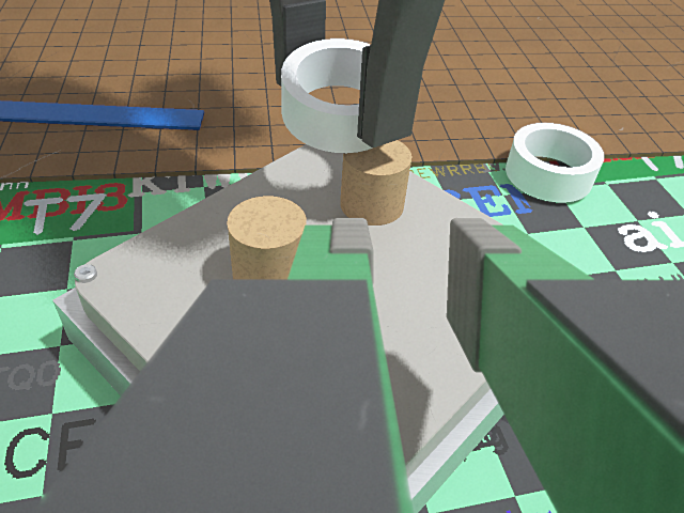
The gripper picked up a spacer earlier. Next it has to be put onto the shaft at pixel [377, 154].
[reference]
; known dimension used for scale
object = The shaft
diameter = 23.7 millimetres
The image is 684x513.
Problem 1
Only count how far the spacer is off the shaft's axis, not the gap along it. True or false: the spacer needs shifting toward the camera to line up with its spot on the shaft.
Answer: True
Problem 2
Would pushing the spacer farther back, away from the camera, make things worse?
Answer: Yes
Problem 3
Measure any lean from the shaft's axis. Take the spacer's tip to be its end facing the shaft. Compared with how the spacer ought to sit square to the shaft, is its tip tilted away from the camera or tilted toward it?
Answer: Away from the camera
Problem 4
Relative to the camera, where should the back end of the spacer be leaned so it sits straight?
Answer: Away from the camera
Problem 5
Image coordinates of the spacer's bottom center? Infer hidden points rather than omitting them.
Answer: [340, 113]
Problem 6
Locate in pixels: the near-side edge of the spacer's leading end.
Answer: [335, 153]
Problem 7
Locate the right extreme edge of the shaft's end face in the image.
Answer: [411, 157]
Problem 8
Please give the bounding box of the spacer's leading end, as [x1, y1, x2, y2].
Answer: [282, 77, 397, 153]
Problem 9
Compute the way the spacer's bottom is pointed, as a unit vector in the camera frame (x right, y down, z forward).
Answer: [-0.07, 0.61, 0.79]
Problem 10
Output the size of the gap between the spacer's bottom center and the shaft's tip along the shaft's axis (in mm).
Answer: 5 mm
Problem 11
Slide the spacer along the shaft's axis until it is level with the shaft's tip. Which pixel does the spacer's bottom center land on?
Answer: [339, 125]
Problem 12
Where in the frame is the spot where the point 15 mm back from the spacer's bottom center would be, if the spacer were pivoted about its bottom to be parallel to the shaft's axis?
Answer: [342, 75]
